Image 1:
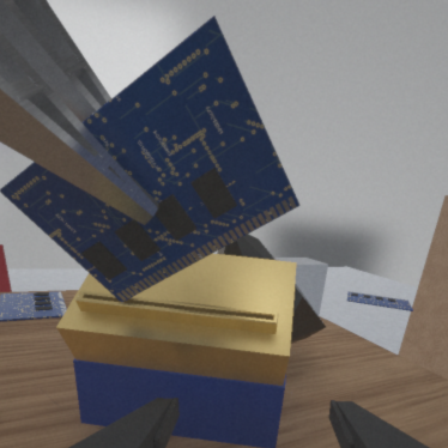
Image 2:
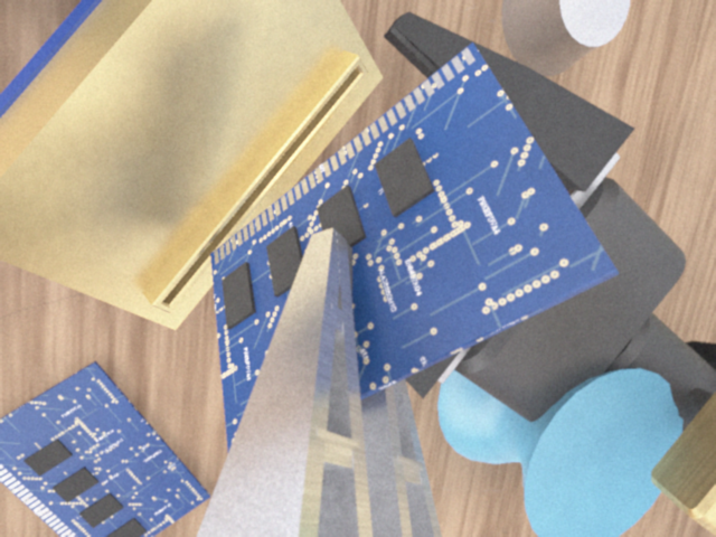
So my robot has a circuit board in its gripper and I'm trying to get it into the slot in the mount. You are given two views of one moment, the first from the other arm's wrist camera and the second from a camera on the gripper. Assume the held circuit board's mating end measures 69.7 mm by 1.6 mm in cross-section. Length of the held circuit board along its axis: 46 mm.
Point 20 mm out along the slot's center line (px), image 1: [168, 260]
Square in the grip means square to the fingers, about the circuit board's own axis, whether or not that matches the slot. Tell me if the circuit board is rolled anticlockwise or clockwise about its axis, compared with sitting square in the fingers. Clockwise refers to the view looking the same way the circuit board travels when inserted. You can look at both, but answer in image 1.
Anticlockwise
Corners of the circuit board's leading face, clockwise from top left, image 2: [214, 250], [465, 47], [469, 53], [219, 252]
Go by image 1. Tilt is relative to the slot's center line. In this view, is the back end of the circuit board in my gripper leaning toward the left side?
Yes
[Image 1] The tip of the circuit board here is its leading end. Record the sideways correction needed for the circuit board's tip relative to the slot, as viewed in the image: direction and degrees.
Left, 30°
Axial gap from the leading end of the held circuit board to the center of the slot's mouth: 1.8 cm
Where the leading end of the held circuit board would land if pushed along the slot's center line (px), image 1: [205, 297]
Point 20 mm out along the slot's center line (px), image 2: [315, 222]
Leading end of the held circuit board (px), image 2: [323, 166]
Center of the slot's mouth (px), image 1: [176, 306]
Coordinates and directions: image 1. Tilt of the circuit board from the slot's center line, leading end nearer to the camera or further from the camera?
Nearer
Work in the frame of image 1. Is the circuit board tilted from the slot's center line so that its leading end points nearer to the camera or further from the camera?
Nearer
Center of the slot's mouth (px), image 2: [264, 185]
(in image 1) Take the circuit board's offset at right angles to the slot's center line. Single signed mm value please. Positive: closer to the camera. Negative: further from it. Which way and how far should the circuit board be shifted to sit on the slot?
3
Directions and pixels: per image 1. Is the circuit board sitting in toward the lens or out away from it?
out
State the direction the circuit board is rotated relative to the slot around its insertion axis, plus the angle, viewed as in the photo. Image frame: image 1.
counterclockwise, 12°
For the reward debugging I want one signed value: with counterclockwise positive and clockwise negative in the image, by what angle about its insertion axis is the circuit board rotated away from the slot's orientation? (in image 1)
12°
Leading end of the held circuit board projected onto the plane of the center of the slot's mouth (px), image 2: [275, 138]
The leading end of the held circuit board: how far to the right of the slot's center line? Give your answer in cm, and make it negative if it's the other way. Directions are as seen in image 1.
1.1
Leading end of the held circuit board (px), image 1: [202, 258]
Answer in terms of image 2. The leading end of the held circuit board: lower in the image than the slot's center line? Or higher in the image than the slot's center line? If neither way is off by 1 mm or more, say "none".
Higher
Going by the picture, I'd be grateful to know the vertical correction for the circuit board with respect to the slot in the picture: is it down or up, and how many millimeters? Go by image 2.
Down, 10 mm
